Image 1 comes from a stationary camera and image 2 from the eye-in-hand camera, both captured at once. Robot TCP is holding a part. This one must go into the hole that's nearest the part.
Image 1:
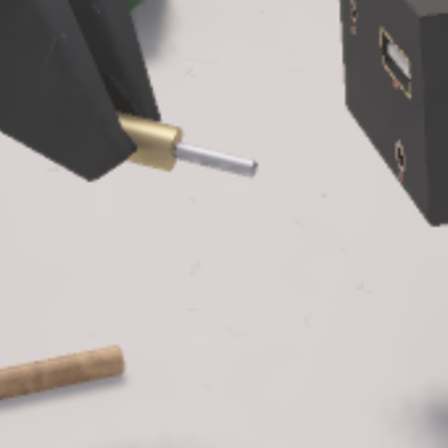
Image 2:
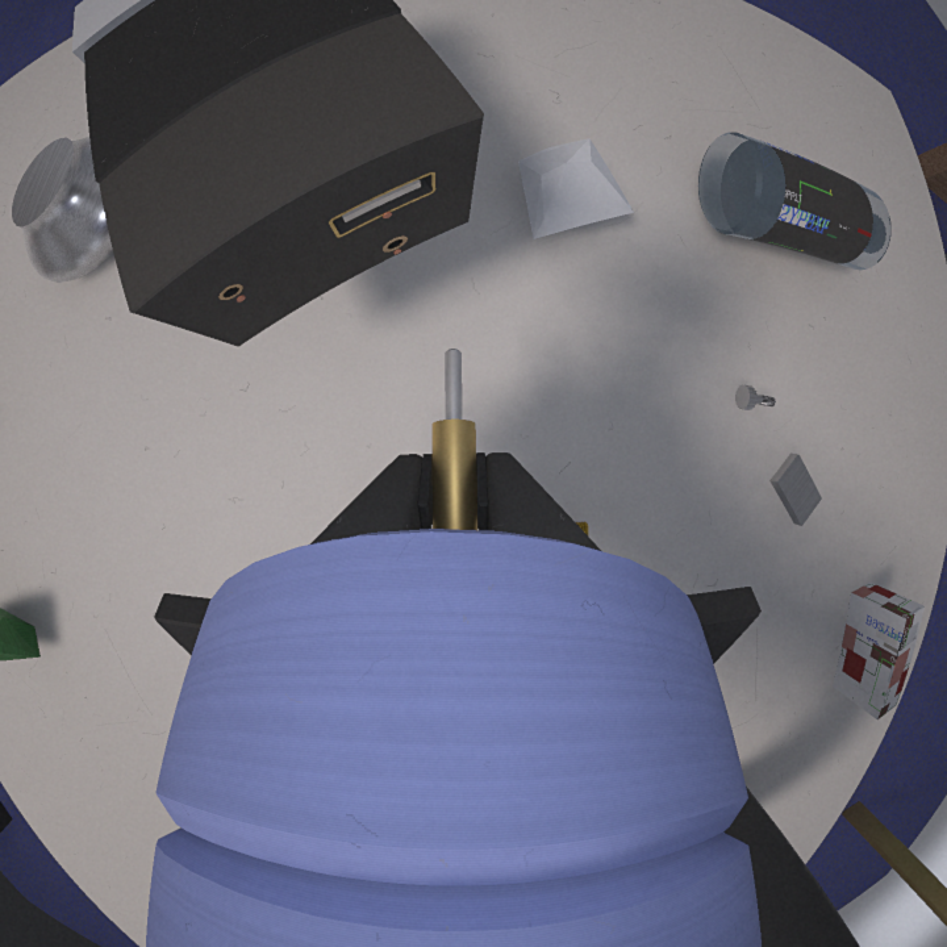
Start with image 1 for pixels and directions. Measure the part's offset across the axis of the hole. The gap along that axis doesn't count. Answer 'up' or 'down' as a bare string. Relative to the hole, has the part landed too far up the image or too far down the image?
up

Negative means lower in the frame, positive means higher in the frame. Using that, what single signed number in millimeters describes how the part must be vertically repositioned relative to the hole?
-2.0 mm

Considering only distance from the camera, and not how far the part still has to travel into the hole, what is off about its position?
It is too close to the camera

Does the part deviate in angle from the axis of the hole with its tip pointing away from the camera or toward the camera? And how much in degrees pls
Toward, 20 degrees

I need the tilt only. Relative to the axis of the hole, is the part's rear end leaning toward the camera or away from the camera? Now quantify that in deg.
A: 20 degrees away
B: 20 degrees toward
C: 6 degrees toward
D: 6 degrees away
A

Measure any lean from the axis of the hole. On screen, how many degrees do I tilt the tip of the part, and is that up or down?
23°, up

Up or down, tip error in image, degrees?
Down 23°
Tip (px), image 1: (255, 169)
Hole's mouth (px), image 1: (400, 156)
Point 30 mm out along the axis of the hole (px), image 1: (267, 177)
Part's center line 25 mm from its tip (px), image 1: (143, 141)
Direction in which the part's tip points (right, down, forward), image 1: [0.97, 0.24, 0.01]
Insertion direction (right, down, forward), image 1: [0.93, -0.15, 0.34]
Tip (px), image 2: (453, 350)
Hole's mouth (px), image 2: (395, 244)
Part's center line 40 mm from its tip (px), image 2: (455, 520)
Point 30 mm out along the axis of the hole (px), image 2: (449, 343)
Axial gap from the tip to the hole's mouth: 32.4 mm
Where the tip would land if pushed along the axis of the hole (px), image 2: (393, 241)
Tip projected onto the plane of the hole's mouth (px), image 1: (400, 148)
